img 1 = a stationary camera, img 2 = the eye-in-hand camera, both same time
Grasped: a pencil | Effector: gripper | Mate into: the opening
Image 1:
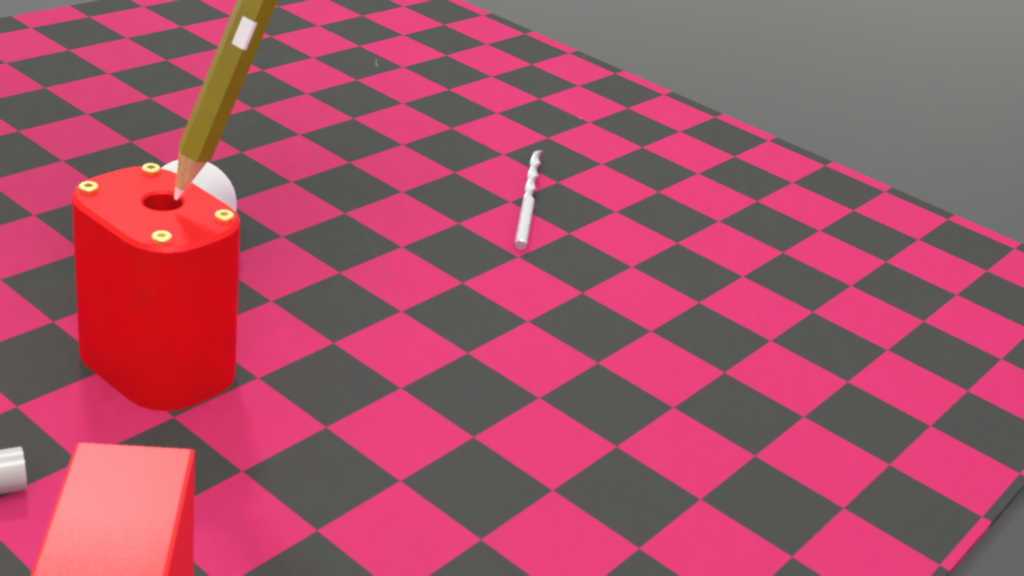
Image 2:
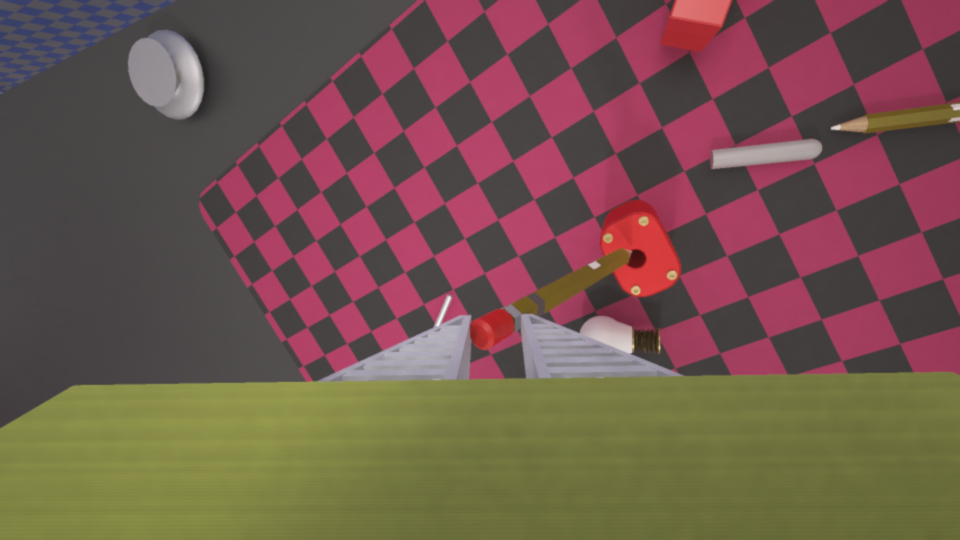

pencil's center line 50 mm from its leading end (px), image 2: (582, 278)
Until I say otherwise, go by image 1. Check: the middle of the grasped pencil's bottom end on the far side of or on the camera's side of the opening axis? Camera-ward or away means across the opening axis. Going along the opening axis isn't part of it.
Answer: camera's side
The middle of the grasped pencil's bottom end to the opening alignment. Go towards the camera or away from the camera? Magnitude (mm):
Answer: away, 3.9 mm
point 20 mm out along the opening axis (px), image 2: (636, 271)
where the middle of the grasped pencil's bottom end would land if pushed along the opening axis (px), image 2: (630, 249)
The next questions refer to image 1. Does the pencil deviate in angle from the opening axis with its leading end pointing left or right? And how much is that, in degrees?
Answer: left, 19°
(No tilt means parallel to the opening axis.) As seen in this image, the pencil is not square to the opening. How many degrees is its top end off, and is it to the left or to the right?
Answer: 19 degrees, to the right
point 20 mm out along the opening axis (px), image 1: (162, 119)
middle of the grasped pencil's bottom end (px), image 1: (175, 198)
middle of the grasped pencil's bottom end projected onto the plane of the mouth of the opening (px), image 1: (175, 209)
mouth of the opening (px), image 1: (162, 200)
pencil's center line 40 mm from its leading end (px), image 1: (241, 38)
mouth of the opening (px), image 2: (635, 259)
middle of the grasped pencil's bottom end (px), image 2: (630, 251)
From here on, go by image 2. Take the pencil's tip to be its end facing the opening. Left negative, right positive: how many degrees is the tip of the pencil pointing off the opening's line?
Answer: 19°
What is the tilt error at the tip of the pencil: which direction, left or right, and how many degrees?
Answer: Right, 19°
